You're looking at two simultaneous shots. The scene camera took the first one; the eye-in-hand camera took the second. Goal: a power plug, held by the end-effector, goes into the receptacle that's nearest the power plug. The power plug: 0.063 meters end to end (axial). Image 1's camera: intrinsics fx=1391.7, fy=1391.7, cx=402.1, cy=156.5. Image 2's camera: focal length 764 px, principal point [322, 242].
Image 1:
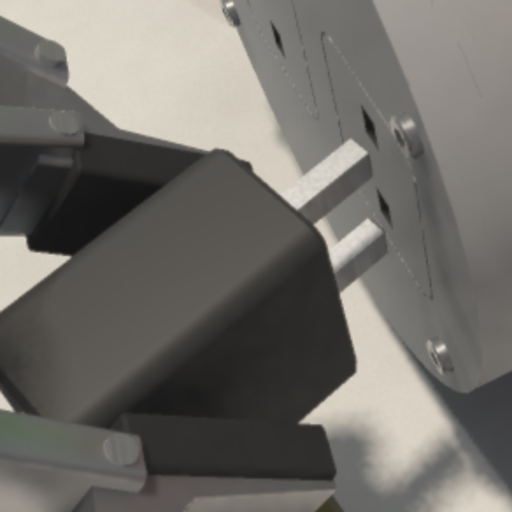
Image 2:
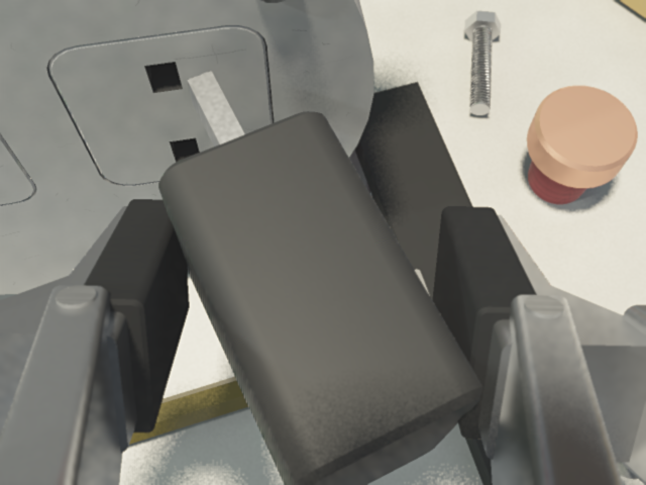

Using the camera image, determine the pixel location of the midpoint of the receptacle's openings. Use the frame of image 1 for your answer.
[377, 169]
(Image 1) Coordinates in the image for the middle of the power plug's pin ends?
[372, 196]
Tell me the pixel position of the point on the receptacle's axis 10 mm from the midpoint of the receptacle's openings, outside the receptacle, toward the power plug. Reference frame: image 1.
[323, 195]
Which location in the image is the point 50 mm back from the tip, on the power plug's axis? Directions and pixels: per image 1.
[125, 399]
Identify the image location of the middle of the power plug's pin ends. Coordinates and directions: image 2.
[208, 123]
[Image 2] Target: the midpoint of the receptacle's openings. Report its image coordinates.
[175, 116]
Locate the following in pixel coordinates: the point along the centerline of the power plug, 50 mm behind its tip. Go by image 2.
[340, 383]
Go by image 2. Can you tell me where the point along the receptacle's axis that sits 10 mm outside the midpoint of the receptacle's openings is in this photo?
[181, 165]
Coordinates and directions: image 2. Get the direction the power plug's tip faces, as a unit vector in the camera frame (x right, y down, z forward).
[-0.44, -0.82, 0.36]
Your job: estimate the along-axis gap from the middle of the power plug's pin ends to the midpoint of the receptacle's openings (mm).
3.5 mm
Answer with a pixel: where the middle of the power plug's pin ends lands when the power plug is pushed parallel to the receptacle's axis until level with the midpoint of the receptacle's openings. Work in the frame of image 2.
[205, 107]
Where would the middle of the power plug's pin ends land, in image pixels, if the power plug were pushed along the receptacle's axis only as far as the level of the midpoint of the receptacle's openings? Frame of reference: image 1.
[391, 187]
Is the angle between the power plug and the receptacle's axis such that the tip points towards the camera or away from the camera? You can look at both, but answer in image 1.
Away
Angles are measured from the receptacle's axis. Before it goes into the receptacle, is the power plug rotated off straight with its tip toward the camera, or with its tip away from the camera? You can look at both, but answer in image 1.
It's rotated with its tip away from the camera.
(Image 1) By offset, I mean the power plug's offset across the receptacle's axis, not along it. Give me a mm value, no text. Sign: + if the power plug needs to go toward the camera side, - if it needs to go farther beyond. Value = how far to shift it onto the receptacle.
-4.4
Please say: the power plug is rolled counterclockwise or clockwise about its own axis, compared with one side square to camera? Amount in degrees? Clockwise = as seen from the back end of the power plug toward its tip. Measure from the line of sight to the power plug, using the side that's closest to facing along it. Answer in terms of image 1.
Counterclockwise, 31°
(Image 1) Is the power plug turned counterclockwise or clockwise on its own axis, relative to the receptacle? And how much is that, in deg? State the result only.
Clockwise, 1°
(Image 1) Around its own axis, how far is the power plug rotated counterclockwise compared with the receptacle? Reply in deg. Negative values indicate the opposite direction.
-1
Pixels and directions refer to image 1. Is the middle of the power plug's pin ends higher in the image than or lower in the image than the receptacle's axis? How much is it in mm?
Lower, 3.6 mm
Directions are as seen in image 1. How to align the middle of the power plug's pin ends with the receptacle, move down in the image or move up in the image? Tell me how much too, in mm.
Up, 3.6 mm
